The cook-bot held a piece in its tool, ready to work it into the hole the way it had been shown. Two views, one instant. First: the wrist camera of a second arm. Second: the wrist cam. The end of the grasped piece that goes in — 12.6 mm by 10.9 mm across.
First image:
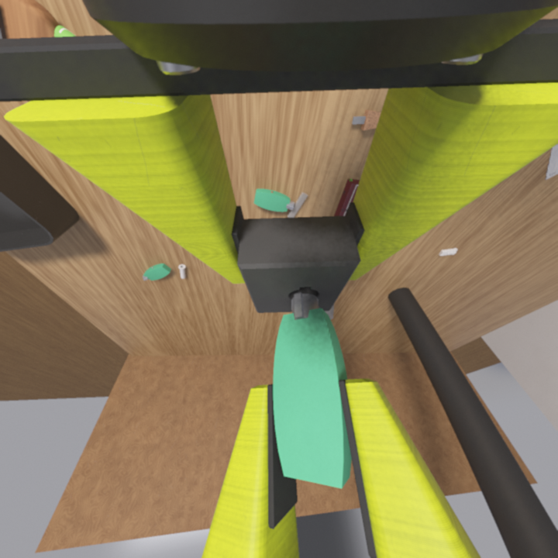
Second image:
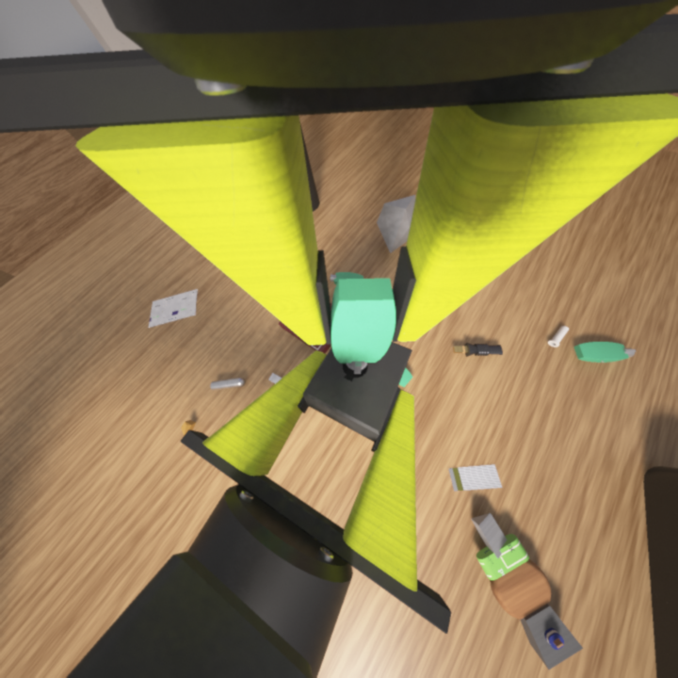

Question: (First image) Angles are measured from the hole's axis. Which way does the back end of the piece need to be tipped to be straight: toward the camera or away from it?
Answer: The back end needs to be tipped away from the camera.
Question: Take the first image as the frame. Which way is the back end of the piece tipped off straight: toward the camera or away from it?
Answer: The back end is tipped toward the camera.
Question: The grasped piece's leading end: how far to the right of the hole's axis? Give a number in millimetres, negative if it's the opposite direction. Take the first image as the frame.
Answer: +0.2
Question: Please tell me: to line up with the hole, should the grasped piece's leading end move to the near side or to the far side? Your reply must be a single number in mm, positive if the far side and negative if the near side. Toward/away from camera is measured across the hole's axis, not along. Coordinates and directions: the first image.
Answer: -2.7
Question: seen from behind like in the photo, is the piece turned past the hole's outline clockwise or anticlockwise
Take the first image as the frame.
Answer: anticlockwise
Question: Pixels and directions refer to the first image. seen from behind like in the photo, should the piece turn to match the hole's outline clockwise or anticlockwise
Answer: clockwise
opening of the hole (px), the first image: (303, 295)
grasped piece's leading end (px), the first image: (304, 299)
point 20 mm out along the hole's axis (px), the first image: (308, 348)
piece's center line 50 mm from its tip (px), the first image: (316, 467)
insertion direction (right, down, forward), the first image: [-0.02, -0.86, 0.51]
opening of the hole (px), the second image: (355, 365)
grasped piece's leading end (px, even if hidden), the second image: (356, 360)
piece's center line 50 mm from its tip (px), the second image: (365, 293)
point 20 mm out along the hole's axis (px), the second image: (357, 344)
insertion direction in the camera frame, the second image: [0.01, 0.56, 0.83]
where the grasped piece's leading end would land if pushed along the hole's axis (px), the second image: (356, 360)
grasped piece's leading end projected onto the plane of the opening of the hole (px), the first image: (304, 298)
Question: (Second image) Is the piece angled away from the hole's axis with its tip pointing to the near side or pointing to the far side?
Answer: far side
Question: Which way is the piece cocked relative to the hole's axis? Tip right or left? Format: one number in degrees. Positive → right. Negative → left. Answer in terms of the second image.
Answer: -1
